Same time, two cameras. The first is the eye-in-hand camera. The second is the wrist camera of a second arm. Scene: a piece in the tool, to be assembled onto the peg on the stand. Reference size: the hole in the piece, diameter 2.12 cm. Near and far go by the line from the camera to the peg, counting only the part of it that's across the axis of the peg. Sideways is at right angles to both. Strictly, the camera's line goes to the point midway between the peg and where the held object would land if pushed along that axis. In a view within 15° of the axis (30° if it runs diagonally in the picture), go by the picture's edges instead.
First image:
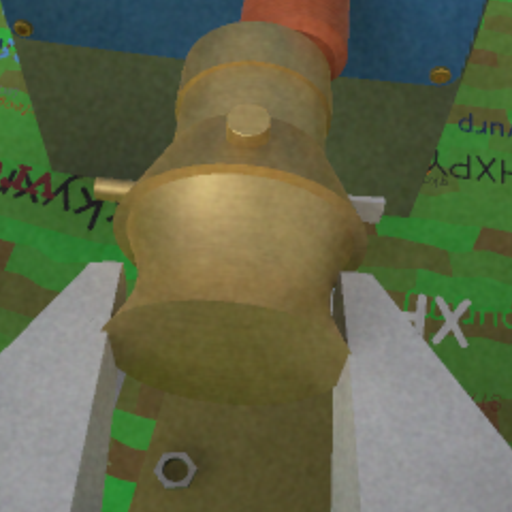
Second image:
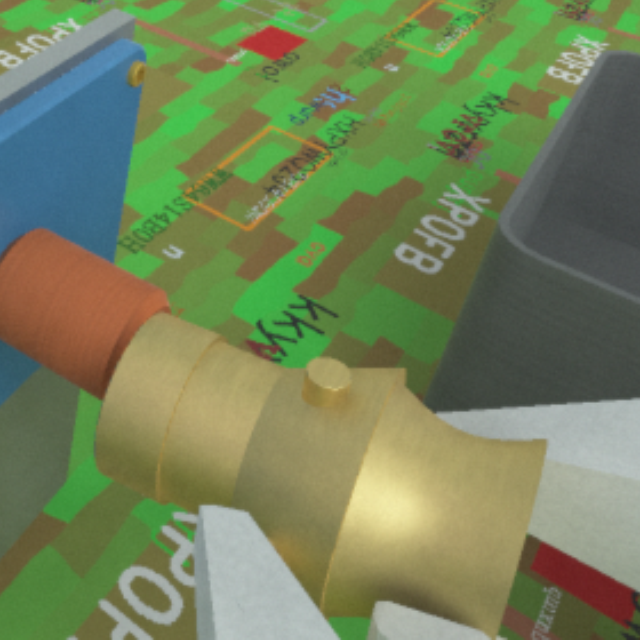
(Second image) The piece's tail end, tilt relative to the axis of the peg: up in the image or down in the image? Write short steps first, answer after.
Leading end at (134,392)
50 mm back along its center line: (464,541)
If it were straight, that would be at (450,578)
The difference has a component of 39.2 px up in the image
At about 7.59 px/mm, that's 39.2 / 7.59 = 5.2 mm
Its tail end leans asin(5.2 / 50) = 6° that way, so its leading end points down in the image
Answer: Up
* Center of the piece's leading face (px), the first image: (257,77)
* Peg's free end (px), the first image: (290,62)
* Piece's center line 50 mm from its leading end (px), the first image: (229,323)
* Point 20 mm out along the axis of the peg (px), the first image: (278,151)
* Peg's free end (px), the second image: (145,352)
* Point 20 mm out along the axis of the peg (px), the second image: (257,415)
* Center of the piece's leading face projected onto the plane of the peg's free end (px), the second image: (125,386)
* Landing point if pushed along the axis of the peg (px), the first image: (258,70)
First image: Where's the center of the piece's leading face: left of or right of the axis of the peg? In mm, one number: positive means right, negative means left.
-5.6
